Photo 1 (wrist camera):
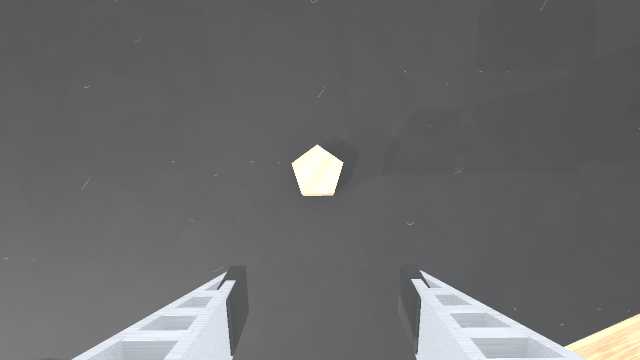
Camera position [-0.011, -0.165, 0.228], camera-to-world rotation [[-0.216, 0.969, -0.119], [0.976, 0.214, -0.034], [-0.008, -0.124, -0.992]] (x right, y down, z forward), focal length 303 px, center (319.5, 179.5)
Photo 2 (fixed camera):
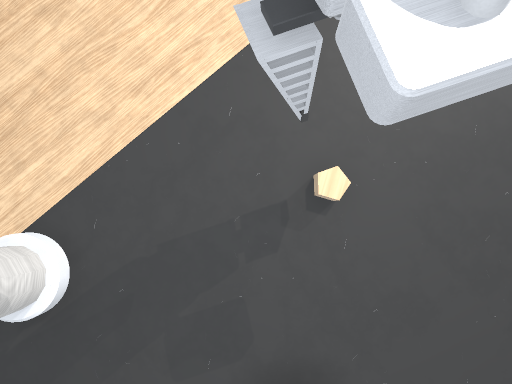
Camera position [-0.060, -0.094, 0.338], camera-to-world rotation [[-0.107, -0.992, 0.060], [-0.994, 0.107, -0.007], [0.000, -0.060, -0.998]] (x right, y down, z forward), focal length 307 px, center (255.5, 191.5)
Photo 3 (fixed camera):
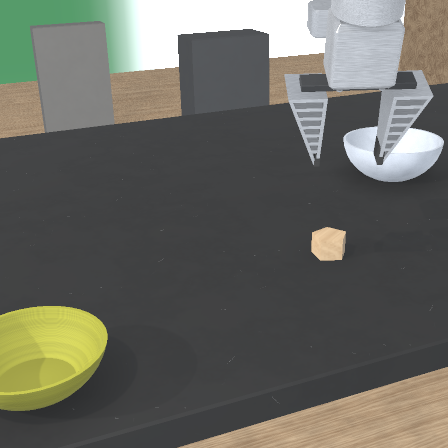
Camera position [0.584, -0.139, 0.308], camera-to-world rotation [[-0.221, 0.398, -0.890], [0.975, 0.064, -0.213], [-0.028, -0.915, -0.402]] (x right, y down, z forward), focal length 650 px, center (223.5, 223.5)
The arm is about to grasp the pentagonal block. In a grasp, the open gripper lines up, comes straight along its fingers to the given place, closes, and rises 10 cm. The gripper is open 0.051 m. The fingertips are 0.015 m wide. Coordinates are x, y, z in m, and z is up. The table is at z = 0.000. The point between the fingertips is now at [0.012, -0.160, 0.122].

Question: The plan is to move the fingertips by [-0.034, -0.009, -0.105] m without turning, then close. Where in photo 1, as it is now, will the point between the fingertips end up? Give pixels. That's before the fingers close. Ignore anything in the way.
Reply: [321, 201]

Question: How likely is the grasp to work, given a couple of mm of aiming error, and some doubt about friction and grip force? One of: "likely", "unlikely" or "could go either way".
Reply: could go either way

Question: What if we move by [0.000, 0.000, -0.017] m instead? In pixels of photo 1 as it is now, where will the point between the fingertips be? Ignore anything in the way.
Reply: [323, 278]

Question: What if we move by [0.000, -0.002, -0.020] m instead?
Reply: [317, 276]

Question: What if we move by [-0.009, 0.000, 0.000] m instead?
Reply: [328, 262]
